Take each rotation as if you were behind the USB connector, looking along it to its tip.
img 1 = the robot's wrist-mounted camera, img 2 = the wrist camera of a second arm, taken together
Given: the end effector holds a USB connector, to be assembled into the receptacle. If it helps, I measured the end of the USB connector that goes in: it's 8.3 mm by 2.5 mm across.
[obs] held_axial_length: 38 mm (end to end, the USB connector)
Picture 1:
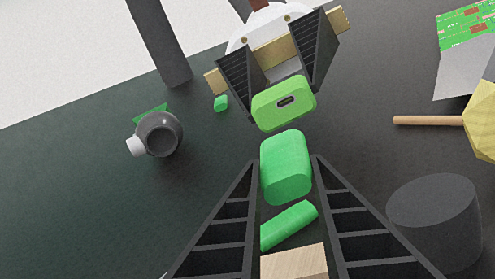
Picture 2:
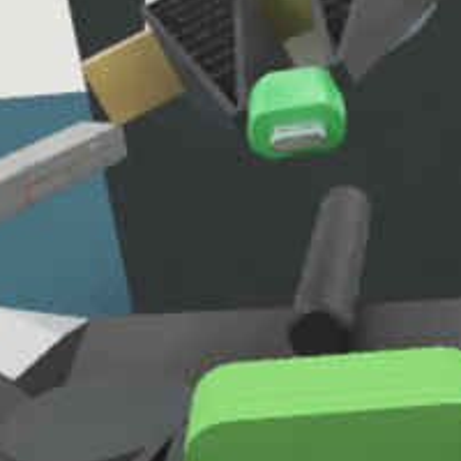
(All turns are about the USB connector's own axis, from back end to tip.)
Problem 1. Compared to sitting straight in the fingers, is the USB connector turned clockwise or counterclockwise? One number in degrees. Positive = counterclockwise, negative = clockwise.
18
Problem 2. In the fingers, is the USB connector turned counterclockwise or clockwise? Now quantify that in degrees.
counterclockwise, 18 degrees
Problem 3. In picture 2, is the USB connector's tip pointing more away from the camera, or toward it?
toward
